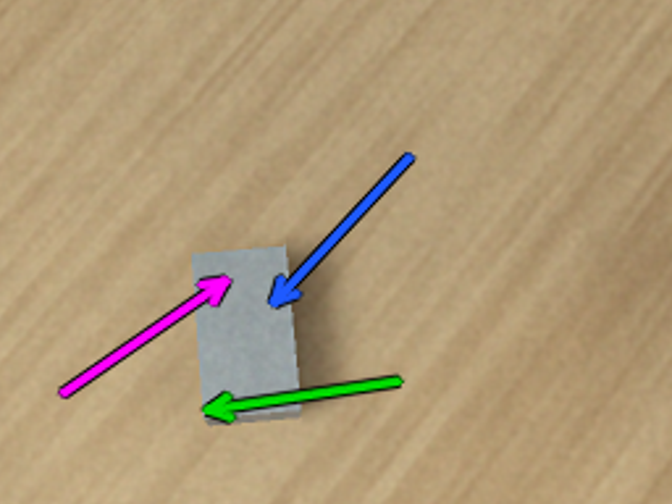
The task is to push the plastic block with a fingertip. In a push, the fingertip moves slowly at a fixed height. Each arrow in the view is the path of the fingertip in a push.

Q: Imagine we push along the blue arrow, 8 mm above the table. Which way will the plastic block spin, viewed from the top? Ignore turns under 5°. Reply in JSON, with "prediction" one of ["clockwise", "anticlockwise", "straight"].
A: {"prediction": "anticlockwise"}
